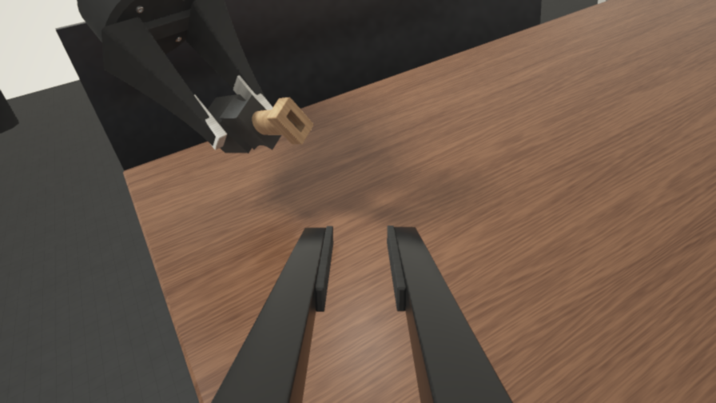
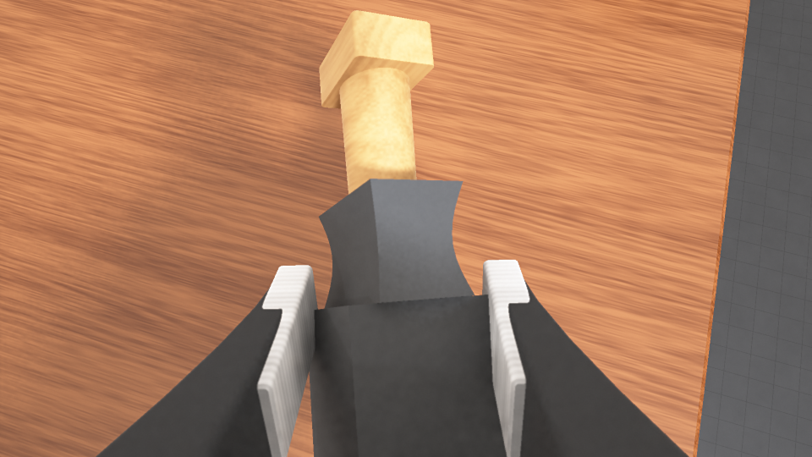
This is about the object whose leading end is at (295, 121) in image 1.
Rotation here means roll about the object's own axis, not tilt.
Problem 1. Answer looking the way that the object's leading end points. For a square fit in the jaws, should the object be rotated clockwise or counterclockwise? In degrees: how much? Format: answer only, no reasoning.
26° counterclockwise

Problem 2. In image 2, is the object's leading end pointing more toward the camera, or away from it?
away

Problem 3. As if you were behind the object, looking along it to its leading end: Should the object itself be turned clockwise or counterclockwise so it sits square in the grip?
counterclockwise
